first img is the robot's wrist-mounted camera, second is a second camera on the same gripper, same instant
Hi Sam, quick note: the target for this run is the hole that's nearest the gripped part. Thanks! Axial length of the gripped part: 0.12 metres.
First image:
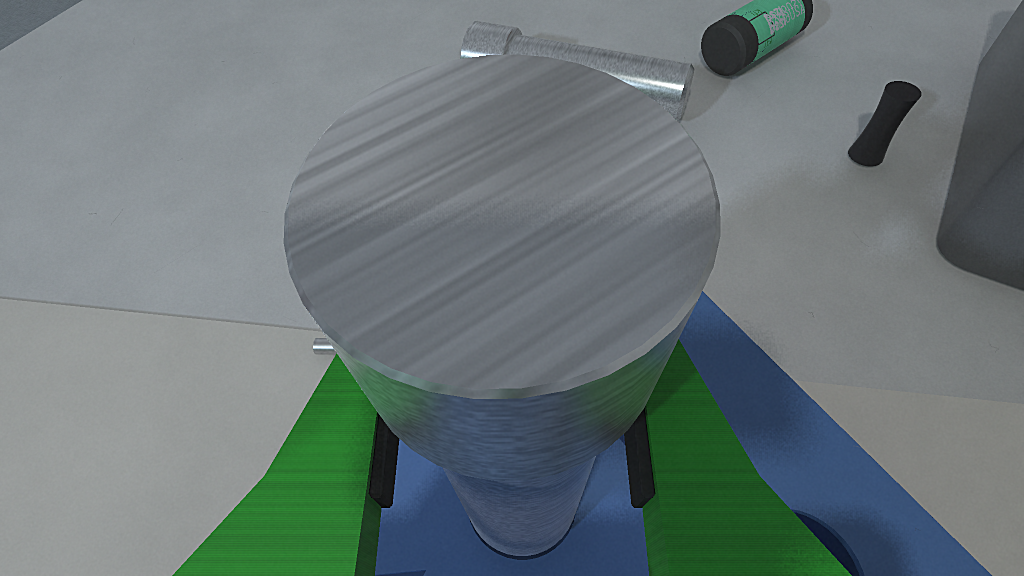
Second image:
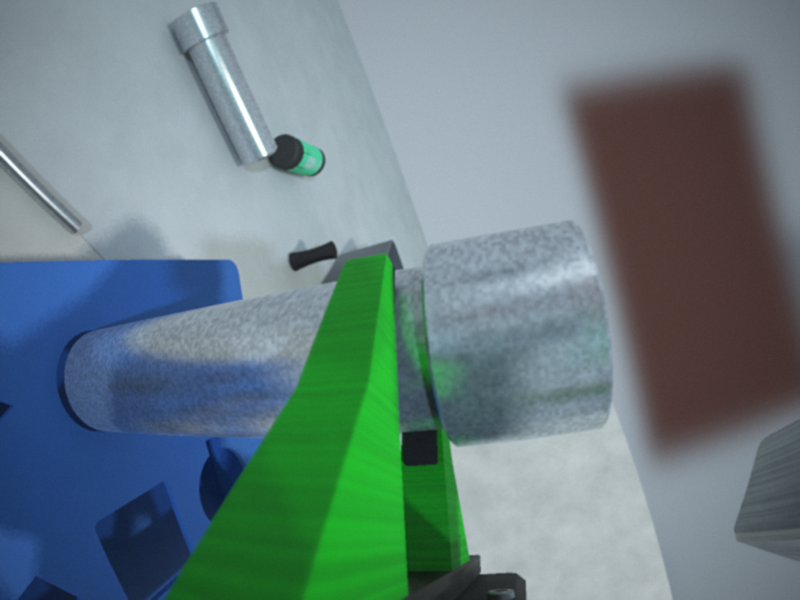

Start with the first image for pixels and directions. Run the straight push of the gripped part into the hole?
Yes. It's lined up and straight, so slide it straight in.
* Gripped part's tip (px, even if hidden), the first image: [521, 497]
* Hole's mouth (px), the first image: [521, 499]
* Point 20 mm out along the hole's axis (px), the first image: [523, 481]
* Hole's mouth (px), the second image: [97, 380]
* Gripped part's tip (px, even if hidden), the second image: [101, 380]
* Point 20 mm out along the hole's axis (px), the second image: [139, 378]
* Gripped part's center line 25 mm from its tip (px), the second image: [155, 376]
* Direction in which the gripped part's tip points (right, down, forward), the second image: [-0.95, 0.15, 0.26]
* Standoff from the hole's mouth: 2.6 mm
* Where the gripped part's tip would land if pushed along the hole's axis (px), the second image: [97, 380]
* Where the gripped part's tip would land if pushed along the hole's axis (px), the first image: [521, 499]
